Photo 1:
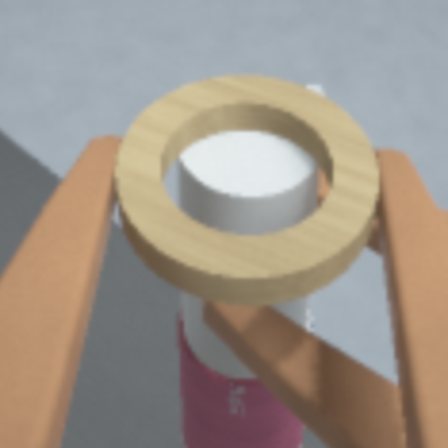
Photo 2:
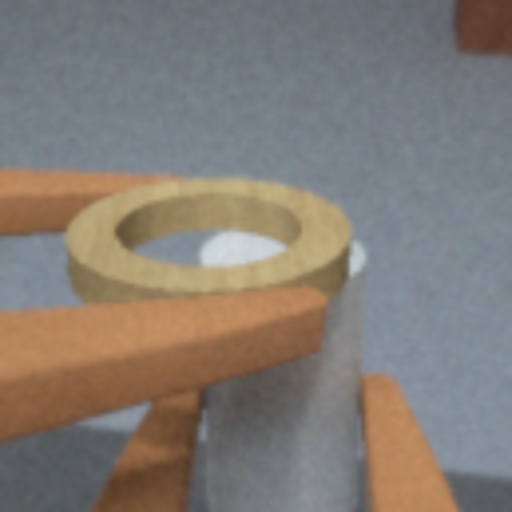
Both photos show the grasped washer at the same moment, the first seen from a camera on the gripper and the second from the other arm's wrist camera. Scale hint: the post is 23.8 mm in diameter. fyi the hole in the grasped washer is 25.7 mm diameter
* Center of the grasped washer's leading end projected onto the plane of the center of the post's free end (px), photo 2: [210, 267]
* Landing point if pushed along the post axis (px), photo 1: [245, 193]
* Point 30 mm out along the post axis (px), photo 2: [283, 51]
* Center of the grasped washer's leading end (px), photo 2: [210, 266]

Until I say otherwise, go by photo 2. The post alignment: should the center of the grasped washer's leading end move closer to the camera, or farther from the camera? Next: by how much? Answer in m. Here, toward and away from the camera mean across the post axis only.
0.0045 m farther

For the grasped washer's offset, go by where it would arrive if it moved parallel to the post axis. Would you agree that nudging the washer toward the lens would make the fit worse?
Yes
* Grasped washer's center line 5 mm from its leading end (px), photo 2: [209, 233]
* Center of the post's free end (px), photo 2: [282, 253]
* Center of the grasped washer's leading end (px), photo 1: [245, 192]
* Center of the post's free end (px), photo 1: [249, 138]

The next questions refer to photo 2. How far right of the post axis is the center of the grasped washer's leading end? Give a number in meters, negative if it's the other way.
-0.0104

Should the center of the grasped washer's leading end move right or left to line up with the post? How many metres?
0.0104 m right
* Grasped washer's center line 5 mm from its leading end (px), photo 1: [246, 169]

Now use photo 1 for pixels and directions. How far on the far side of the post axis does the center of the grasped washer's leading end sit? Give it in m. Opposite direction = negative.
-0.0113

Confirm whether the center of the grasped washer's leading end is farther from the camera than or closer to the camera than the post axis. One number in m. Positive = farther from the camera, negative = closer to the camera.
-0.0113

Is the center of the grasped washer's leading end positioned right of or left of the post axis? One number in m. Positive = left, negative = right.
0.0003

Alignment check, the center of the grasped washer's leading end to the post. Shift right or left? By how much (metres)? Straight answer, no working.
0.0003 m right
